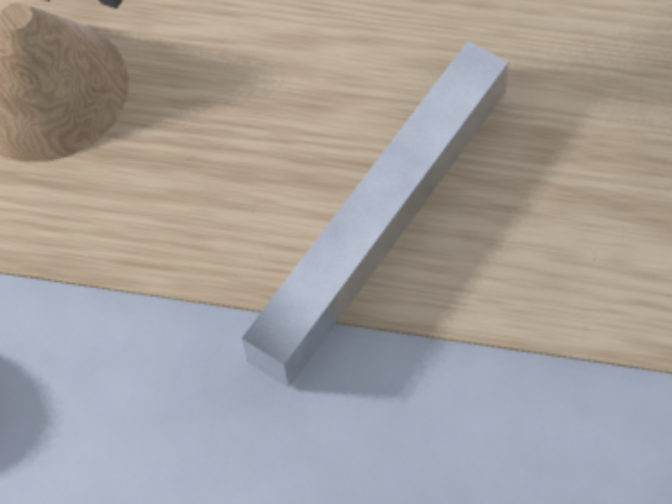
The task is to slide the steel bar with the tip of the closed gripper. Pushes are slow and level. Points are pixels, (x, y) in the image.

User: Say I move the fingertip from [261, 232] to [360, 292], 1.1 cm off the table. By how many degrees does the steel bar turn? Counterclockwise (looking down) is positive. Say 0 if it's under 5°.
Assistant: 19
